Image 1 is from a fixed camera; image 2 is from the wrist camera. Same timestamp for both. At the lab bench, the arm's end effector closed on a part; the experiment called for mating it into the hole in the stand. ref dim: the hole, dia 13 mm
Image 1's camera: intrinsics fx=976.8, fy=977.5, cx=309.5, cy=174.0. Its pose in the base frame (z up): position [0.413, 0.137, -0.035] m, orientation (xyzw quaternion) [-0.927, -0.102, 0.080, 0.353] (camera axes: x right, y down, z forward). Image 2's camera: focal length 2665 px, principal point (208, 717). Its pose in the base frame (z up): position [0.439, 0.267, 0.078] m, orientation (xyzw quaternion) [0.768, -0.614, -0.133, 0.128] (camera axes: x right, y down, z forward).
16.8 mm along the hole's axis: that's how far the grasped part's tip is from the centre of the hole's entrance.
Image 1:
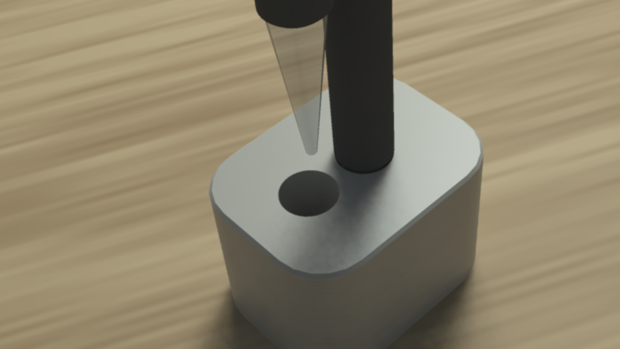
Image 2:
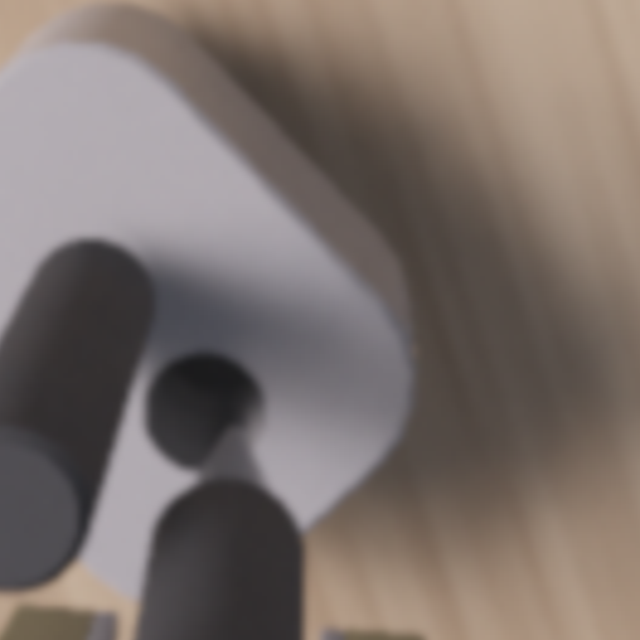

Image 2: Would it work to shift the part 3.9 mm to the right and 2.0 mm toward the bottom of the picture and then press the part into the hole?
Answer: No. That move goes the wrong way. Move the part 3.9 mm to the left and 2.0 mm toward the bottom of the picture. Then slide it straight in.

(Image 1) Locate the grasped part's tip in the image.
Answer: (311, 151)

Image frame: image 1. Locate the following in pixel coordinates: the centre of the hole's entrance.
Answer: (308, 192)

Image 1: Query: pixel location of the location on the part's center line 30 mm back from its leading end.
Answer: (298, 32)

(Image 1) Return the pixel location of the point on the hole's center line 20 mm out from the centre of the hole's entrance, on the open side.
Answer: (301, 125)

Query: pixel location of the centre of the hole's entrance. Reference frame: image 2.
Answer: (204, 413)

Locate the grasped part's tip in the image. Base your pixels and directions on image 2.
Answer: (236, 438)

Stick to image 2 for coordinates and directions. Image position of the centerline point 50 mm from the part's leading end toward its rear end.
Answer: (222, 604)

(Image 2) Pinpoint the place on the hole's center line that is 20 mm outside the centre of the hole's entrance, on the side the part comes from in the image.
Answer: (194, 466)

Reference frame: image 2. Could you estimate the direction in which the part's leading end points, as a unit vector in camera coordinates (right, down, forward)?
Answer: [0.03, -0.36, 0.93]

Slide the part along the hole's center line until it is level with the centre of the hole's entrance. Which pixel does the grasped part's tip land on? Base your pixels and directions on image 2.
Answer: (242, 395)

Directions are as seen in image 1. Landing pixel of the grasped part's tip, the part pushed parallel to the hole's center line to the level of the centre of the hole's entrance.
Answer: (317, 206)
